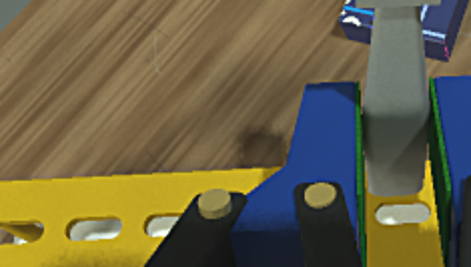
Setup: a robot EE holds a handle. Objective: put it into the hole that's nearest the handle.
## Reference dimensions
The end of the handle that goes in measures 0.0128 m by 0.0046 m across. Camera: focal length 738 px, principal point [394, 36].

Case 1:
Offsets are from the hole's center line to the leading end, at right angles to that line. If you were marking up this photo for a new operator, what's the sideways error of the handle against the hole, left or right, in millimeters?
Left, 1.9 mm
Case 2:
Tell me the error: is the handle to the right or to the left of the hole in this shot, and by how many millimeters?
To the left, 1.9 millimeters
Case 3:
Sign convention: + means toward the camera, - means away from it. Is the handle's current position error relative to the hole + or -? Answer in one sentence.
The error is -.
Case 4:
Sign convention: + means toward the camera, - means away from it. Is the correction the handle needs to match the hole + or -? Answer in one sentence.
The correction is +.
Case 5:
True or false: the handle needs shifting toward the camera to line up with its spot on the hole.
True
